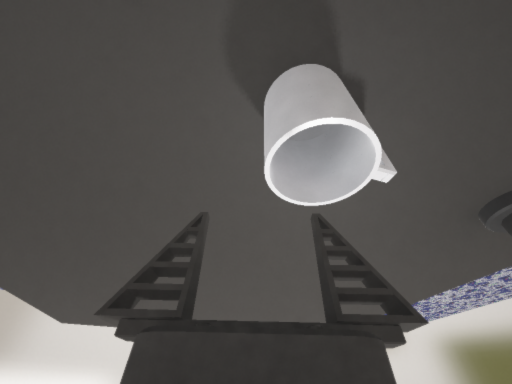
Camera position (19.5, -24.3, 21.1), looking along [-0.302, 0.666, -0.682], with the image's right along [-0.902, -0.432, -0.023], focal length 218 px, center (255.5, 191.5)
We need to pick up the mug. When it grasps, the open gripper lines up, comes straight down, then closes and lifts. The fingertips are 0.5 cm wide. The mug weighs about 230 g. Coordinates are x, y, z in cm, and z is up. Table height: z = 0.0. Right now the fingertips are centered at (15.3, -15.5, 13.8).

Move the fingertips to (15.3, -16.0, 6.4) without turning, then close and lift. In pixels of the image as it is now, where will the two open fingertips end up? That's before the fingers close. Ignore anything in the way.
(226, 134) and (300, 135)

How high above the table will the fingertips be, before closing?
6.4 cm

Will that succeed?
Yes.
